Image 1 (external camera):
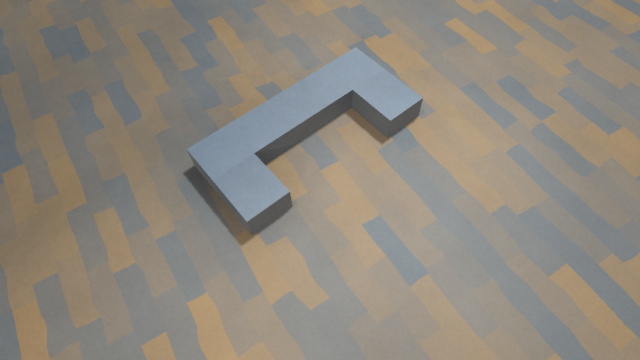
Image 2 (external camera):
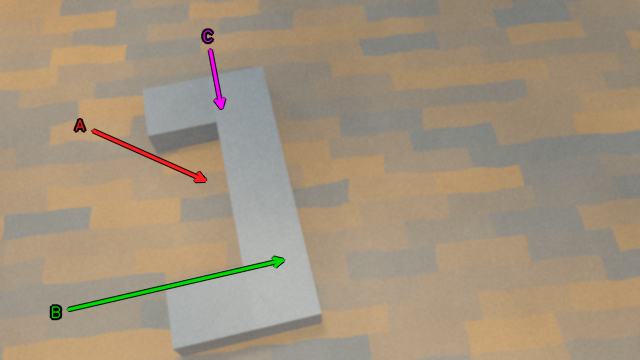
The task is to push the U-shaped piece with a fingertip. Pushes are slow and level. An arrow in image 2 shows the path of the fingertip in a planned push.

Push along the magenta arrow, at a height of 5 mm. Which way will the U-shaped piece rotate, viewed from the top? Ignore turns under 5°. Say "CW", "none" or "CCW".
none

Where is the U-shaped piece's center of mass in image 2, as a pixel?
[239, 195]
